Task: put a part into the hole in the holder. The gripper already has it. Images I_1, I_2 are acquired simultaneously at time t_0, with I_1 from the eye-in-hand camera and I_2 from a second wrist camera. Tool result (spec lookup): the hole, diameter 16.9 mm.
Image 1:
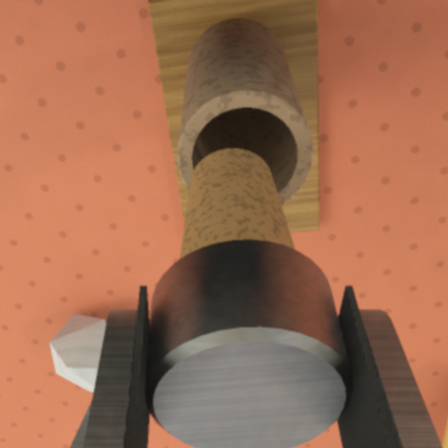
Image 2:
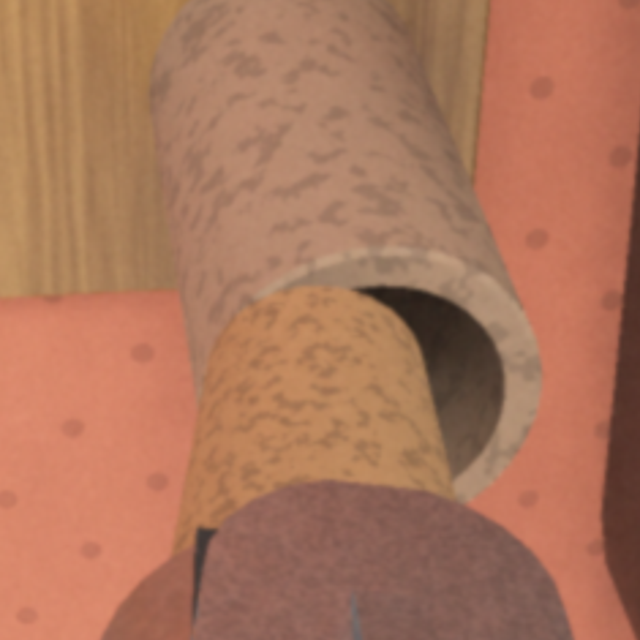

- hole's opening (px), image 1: (244, 158)
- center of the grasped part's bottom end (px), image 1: (231, 184)
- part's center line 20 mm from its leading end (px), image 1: (237, 265)
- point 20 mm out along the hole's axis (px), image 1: (250, 223)
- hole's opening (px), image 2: (372, 403)
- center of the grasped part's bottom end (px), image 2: (315, 380)
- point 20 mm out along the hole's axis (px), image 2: (429, 605)
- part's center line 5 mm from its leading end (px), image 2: (316, 427)
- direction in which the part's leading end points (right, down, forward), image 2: [0.00, -0.65, 0.76]
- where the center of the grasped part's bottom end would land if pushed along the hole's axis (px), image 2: (313, 372)
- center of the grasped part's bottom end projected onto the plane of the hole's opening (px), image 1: (231, 182)

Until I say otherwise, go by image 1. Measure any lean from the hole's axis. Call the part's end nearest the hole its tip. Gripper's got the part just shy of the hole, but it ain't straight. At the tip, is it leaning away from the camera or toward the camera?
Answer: Toward

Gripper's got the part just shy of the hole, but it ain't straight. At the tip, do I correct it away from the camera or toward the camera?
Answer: Away

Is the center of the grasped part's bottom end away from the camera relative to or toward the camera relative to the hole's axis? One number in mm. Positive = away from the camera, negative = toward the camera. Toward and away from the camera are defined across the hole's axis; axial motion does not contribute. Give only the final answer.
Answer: 4

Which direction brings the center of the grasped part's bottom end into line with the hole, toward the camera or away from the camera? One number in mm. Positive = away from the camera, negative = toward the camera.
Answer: -4

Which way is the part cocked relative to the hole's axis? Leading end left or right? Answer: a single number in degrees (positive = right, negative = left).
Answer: -1

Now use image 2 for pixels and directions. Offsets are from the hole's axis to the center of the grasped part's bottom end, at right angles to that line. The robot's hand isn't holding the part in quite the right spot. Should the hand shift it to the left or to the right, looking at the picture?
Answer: It should shift it to the right.

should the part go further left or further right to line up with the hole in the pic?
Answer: further right
